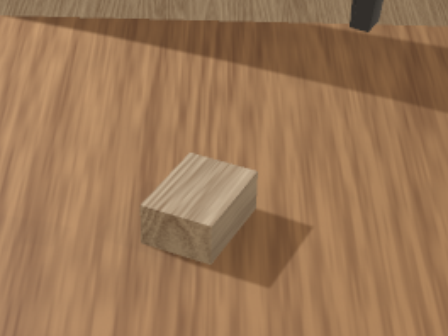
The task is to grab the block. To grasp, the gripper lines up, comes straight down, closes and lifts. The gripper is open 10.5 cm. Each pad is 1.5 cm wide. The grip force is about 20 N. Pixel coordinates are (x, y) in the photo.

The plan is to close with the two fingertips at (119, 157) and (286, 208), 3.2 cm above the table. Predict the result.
The fingers miss it, and close on air.
